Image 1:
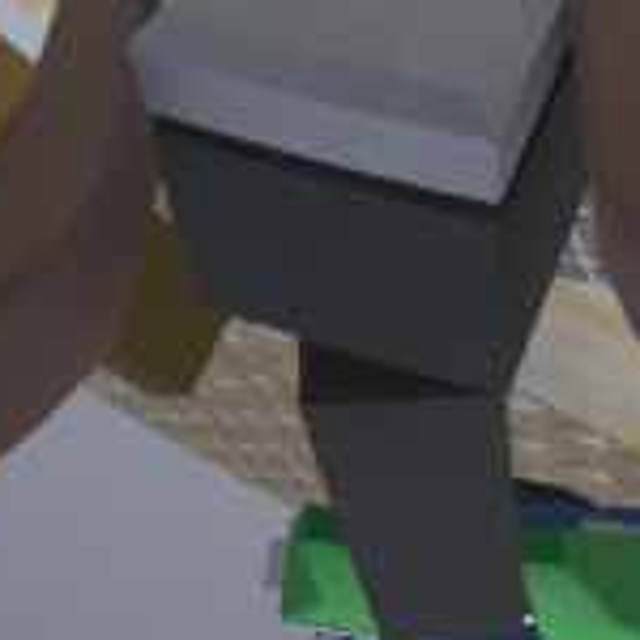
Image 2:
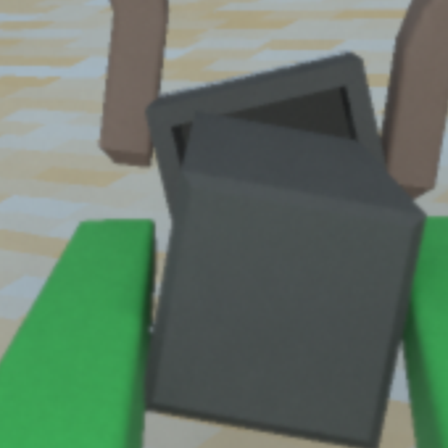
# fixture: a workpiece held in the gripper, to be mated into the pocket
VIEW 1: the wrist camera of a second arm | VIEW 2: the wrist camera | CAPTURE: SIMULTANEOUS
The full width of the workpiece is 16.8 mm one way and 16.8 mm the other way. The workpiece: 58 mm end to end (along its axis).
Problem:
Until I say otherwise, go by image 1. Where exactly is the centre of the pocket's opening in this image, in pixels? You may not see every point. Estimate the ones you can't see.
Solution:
(406, 237)
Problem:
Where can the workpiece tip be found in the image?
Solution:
(395, 316)
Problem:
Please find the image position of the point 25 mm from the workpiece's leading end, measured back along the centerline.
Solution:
(422, 456)
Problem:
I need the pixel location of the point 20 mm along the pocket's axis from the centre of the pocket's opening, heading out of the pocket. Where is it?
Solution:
(425, 374)
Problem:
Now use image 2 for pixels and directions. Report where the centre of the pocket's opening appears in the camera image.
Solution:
(277, 192)
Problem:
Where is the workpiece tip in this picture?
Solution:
(261, 205)
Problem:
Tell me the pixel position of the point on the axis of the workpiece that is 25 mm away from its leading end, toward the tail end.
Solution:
(268, 242)
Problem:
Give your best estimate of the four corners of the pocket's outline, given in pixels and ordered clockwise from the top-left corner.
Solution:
(170, 126), (345, 85), (383, 258), (211, 297)
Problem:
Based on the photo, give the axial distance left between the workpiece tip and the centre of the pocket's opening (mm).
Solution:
11.0
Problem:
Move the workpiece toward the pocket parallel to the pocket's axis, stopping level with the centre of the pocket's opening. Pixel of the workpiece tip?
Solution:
(261, 192)
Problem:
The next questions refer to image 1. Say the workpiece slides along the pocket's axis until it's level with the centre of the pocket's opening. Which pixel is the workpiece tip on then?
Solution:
(383, 235)
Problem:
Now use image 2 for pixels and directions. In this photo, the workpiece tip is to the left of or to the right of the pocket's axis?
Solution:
left
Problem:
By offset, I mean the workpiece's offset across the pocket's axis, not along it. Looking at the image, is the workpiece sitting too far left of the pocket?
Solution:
Yes
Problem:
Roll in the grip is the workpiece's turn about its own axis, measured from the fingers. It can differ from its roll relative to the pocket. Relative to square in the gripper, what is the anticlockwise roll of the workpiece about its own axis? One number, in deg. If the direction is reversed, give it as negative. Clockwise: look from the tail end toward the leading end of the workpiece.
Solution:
-11
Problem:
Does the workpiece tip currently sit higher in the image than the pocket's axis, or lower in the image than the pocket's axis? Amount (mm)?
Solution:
0.0 mm
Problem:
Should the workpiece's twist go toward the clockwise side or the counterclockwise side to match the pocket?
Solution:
counterclockwise
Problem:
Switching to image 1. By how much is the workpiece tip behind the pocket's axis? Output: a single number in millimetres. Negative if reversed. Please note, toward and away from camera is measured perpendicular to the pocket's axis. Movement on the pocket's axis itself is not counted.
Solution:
0.4
